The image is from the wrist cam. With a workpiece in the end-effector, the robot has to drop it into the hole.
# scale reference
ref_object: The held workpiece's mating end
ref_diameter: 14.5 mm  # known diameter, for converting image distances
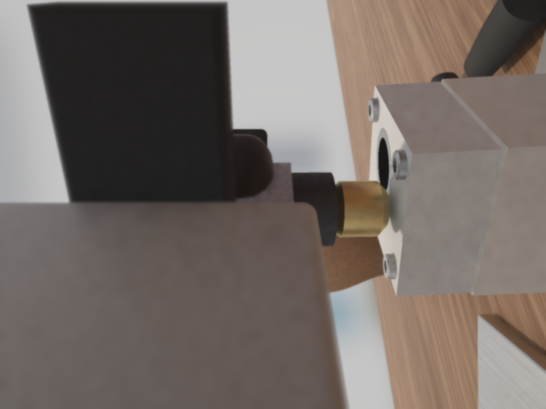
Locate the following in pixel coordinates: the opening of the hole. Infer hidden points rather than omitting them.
[383, 165]

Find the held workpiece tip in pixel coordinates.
[384, 208]

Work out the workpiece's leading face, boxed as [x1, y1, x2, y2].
[378, 188, 389, 227]

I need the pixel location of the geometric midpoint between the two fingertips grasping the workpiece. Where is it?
[241, 201]

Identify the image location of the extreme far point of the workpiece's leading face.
[378, 207]

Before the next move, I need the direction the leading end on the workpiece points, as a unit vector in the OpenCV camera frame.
[1.00, -0.02, 0.06]

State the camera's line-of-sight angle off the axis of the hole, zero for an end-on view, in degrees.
79°

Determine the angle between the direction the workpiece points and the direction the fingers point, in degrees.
87°

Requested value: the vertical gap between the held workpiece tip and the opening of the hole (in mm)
2.0 mm

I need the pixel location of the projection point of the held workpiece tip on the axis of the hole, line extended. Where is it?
[376, 165]

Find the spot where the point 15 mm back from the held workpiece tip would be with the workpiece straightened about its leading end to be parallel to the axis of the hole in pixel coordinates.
[326, 211]

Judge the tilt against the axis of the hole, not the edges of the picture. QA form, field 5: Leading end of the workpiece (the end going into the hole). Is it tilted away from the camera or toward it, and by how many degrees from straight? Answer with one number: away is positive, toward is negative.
5°

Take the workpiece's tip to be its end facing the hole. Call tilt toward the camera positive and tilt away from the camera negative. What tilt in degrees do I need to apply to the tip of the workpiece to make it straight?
+5°

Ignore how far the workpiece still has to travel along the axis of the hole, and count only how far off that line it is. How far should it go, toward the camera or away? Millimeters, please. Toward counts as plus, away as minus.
-8.5 mm

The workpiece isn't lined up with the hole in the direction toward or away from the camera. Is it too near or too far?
Too near

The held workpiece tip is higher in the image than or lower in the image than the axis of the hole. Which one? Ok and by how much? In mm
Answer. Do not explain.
lower, 11.6 mm

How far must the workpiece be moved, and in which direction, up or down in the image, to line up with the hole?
11.6 mm up

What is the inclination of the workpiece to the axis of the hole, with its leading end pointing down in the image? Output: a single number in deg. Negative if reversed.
2

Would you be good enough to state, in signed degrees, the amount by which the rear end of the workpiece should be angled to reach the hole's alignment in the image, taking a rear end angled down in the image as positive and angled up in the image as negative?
+2°
